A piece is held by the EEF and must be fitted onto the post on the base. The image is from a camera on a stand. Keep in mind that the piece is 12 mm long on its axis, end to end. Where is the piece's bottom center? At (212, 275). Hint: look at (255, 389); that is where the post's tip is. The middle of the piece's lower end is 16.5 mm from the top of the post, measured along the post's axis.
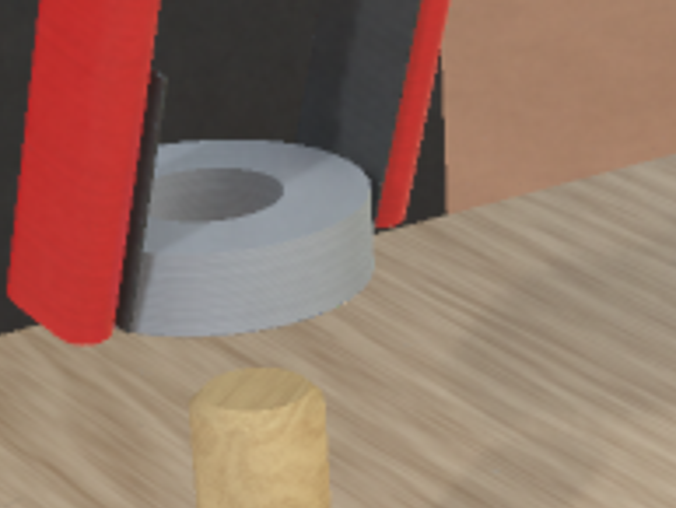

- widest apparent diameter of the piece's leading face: 323 px
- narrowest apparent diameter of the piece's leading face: 118 px
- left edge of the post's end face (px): (201, 392)
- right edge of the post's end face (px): (309, 385)
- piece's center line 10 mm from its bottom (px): (207, 208)
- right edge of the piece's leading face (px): (373, 264)
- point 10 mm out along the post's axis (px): (250, 324)
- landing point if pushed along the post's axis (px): (221, 382)
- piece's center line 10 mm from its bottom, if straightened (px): (207, 208)
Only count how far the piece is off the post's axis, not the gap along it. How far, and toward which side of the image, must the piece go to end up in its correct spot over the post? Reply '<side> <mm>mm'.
right 4.9mm
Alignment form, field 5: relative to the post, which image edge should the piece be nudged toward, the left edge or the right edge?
Right edge
